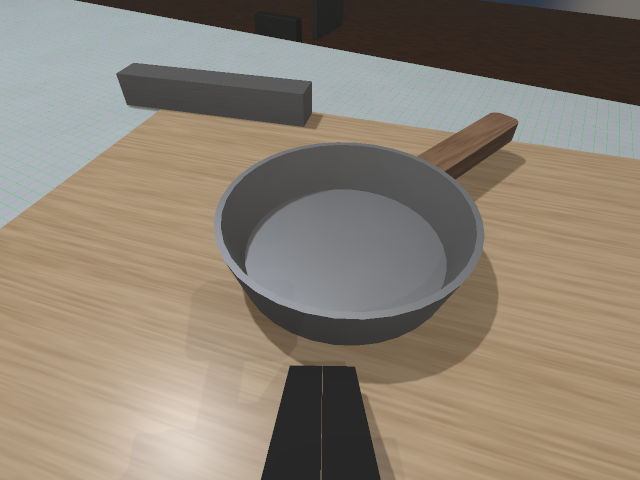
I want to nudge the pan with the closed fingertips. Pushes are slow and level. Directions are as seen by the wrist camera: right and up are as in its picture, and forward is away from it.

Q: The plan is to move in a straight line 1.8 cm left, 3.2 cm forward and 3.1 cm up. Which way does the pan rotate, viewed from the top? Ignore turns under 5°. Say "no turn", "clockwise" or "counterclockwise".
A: clockwise

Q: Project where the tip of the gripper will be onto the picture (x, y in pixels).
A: (284, 300)

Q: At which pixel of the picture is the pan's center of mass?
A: (356, 233)
